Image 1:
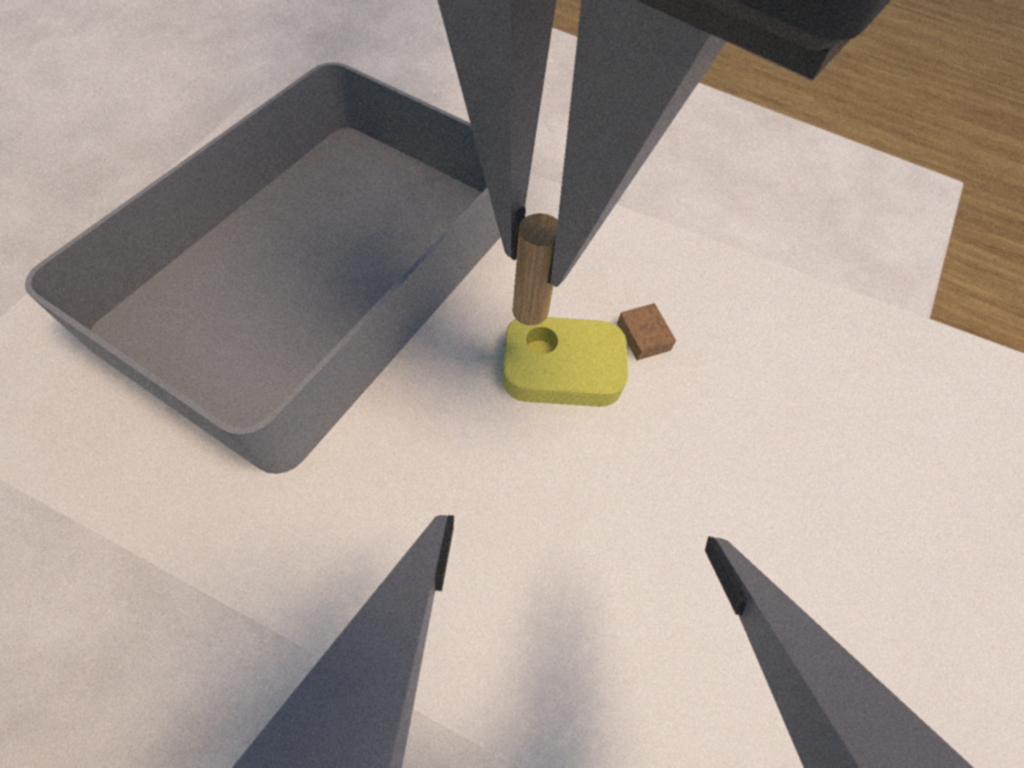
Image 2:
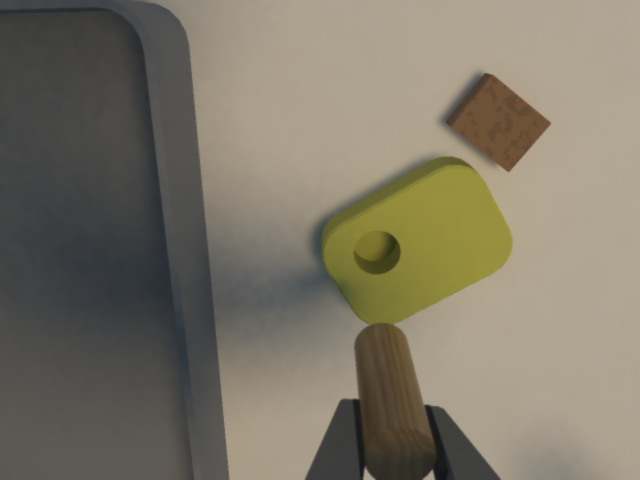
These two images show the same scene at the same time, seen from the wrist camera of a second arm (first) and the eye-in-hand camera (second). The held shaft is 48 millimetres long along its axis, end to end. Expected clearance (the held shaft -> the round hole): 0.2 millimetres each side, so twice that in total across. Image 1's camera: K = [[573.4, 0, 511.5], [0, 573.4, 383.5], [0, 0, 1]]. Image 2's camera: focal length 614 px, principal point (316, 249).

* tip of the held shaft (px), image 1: (530, 310)
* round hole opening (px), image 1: (542, 340)
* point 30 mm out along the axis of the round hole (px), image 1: (548, 303)
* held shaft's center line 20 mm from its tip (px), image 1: (534, 280)
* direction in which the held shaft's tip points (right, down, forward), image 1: [-0.05, 0.48, 0.87]
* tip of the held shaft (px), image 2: (381, 346)
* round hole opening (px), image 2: (377, 252)
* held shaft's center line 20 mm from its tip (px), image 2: (387, 385)
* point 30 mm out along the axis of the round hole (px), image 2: (385, 288)
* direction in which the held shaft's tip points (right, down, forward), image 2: [0.01, -0.35, 0.94]
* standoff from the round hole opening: 39.2 mm
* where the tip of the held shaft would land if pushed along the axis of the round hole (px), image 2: (371, 291)
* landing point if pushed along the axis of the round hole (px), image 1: (524, 358)

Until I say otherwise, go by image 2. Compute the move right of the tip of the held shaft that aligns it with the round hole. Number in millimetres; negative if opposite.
4.4

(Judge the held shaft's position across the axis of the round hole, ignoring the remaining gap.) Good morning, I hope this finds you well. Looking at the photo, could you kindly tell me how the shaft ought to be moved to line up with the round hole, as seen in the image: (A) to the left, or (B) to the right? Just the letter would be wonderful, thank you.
B

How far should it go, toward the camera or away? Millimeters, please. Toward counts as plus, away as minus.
+13.6 mm

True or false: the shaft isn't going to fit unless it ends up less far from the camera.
True

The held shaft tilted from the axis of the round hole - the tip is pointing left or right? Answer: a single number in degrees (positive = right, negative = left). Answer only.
0

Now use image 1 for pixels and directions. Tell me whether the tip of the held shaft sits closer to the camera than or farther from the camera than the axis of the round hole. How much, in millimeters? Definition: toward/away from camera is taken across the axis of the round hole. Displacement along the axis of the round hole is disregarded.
12.2 mm closer

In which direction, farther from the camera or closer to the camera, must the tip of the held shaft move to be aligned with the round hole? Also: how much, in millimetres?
12.2 mm farther
